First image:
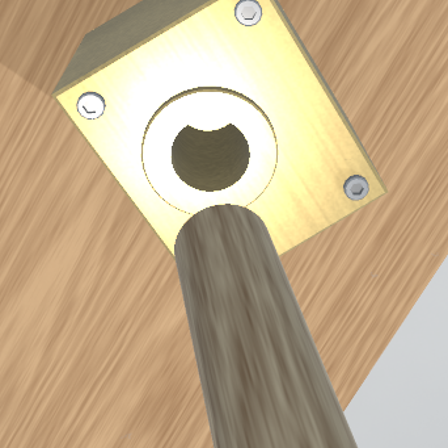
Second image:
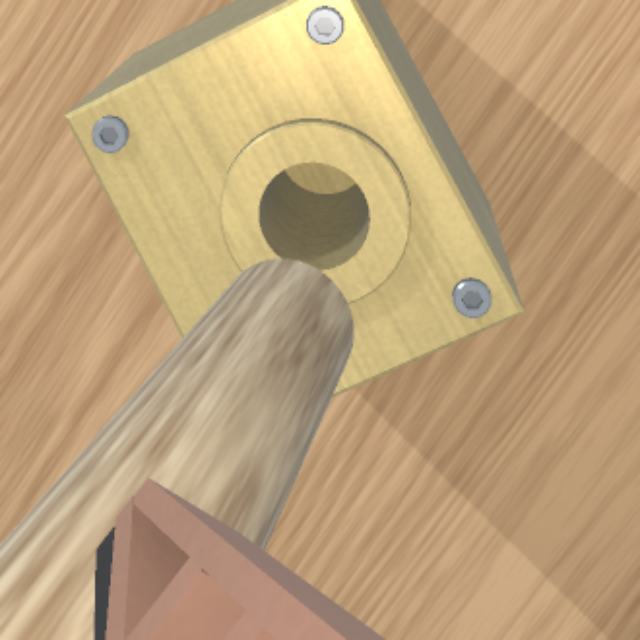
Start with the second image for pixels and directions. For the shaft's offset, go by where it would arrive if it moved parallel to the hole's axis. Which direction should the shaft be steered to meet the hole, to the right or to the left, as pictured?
It should be steered to the right.
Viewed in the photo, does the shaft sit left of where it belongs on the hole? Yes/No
Yes
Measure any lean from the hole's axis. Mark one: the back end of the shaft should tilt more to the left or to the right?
right
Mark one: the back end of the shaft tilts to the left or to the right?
left
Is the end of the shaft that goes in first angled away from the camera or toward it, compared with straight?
away
